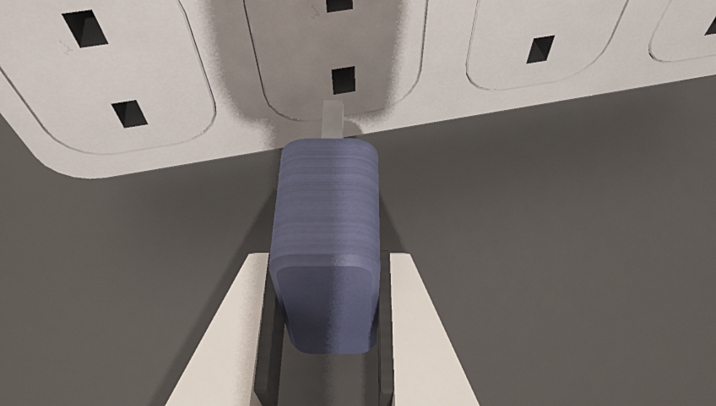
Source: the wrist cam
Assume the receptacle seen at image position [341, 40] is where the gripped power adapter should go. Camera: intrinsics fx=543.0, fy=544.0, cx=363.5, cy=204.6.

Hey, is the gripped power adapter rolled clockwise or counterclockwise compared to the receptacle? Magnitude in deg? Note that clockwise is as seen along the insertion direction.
1° clockwise
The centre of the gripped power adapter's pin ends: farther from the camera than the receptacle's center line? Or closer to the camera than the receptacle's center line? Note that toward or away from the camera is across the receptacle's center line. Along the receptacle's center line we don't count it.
Farther
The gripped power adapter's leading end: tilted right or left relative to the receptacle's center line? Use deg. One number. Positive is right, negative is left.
12
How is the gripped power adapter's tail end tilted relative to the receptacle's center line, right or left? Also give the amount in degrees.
12° left
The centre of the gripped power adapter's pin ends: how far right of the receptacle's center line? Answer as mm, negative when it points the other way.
-6.9
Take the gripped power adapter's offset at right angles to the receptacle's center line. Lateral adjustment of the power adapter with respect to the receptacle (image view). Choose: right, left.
Right
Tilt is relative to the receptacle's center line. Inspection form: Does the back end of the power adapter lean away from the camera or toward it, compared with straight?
The back end leans 2° toward the camera.
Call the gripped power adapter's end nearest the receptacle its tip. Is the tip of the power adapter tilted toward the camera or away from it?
away
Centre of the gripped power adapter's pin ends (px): (336, 144)
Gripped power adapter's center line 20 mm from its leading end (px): (333, 216)
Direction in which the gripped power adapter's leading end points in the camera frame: [0.00, -0.82, 0.57]
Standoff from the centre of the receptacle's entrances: 9.8 mm
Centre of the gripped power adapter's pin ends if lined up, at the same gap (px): (350, 72)
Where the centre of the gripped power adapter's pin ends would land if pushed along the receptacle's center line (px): (328, 113)
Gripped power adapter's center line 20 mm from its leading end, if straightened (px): (353, 215)
